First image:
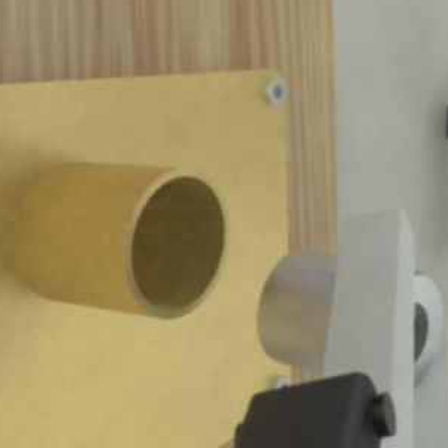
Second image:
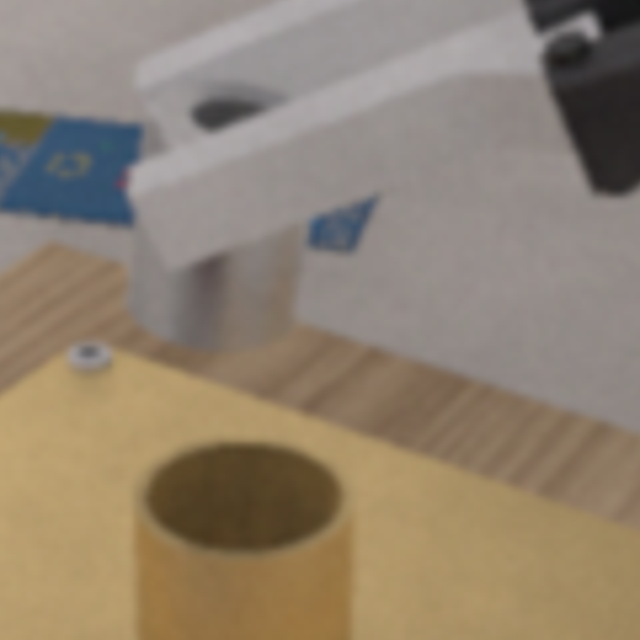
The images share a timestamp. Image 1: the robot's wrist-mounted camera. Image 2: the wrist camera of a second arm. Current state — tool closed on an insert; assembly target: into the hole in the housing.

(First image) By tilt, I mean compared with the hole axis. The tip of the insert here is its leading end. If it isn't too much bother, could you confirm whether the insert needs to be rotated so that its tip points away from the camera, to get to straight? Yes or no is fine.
No
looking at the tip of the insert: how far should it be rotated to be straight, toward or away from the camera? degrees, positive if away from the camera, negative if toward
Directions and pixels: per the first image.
-4.6°
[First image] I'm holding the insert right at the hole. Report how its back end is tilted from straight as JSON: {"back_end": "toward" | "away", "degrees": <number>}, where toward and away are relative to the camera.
{"back_end": "toward", "degrees": 4.6}
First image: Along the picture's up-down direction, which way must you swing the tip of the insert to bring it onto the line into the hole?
Downward
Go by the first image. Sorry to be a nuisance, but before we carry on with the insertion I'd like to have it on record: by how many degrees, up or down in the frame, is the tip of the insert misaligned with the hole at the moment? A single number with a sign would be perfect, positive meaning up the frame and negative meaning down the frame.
+5.0°
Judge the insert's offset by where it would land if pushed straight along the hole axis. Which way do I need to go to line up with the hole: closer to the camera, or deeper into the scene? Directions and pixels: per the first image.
Closer to the camera.
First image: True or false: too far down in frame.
True
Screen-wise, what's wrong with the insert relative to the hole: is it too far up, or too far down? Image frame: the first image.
It's too far down on the screen.
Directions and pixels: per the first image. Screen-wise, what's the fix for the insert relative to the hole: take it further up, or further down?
Take it further up on the screen.
